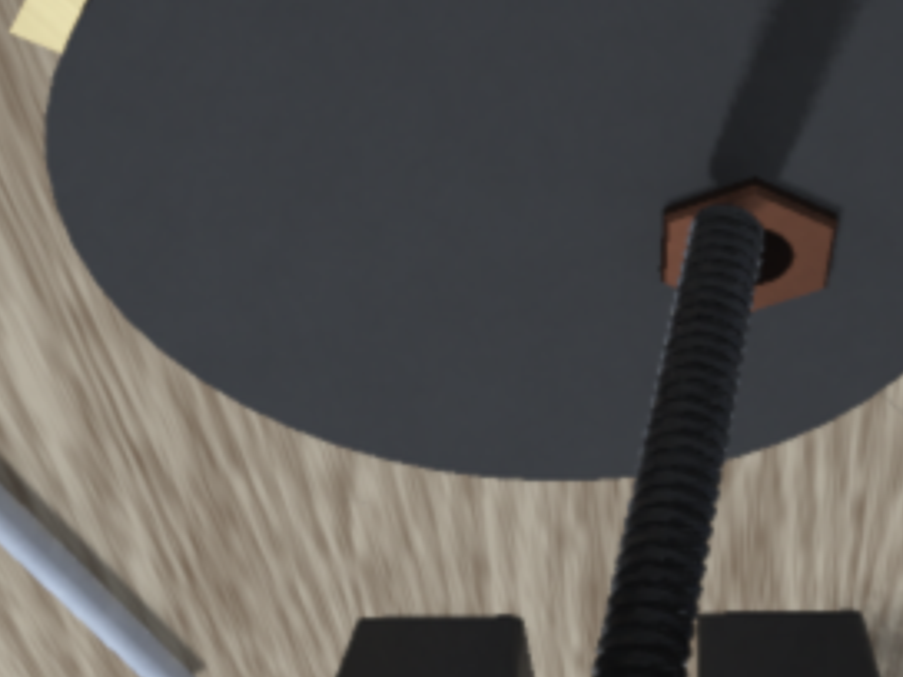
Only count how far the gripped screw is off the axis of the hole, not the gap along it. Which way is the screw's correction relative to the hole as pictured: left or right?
Right
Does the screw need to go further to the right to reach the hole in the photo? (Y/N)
Y
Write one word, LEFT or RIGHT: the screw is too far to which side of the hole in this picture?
LEFT
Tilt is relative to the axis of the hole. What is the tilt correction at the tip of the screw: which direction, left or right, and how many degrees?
Left, 9°
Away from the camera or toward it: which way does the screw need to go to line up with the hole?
away
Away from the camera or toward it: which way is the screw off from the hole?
toward
